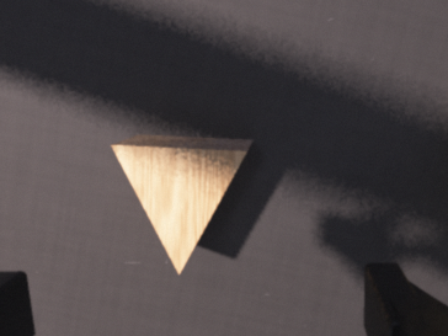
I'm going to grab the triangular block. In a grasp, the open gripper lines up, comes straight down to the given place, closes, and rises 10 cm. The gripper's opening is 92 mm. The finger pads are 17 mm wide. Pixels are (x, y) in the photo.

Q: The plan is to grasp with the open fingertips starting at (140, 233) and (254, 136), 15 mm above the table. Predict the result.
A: It's held firmly, and lifts cleanly.
